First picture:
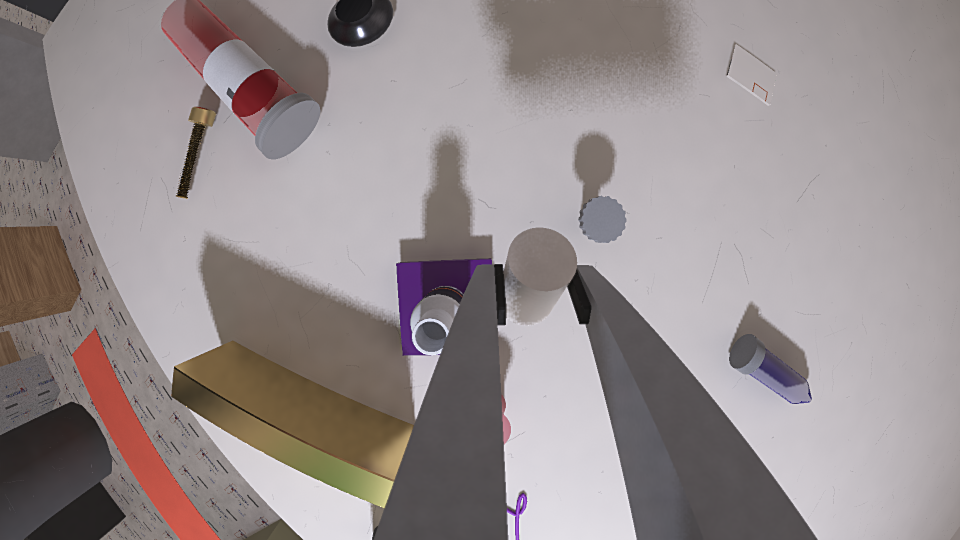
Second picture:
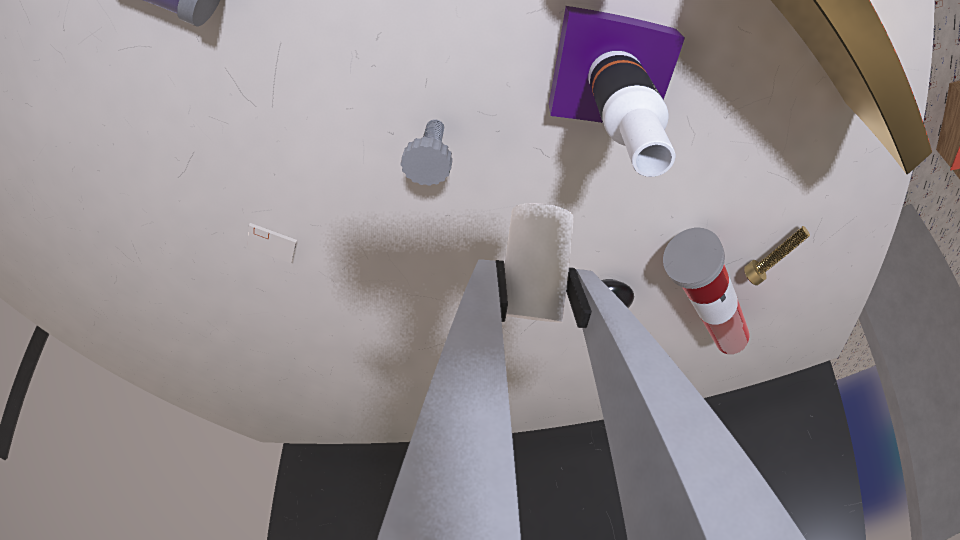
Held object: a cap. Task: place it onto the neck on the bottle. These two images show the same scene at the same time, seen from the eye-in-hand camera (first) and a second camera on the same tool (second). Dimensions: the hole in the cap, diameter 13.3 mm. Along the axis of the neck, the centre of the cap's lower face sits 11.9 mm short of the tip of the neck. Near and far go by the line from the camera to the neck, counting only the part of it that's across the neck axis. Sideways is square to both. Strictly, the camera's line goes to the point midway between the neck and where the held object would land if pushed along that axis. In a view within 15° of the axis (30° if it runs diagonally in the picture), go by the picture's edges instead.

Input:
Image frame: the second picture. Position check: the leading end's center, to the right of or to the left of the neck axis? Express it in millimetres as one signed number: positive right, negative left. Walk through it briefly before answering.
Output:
Leading end at [542, 213], neck at [654, 159]
Gap along the axis ≈ 11.9 mm
Pushed straight on, it lands at [540, 182]
Its miss has a component of 116.7 px left
Scale that way ≈ 3.65 px/mm
Offset = 116.7 / 3.65 = 32.0 mm
=> -32.0

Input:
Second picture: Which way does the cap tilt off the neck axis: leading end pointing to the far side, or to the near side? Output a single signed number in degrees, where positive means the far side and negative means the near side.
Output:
-25

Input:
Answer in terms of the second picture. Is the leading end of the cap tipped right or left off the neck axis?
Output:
Right
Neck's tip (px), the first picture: [430, 336]
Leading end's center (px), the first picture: [525, 299]
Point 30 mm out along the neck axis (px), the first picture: [415, 366]
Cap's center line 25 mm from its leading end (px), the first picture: [541, 261]
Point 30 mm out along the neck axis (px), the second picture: [685, 244]
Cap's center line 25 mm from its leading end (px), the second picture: [530, 311]
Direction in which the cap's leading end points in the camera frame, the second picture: [0.14, -0.98, 0.14]
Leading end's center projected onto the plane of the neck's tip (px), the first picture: [521, 293]

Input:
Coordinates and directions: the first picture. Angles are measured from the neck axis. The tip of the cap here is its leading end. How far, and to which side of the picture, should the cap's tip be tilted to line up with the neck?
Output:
3° to the right

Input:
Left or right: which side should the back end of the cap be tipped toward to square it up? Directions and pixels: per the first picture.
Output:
Left

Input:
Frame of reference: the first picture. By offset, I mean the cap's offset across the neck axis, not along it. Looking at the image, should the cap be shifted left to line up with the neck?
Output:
Yes

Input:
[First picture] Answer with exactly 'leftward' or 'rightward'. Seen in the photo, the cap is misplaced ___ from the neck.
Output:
rightward
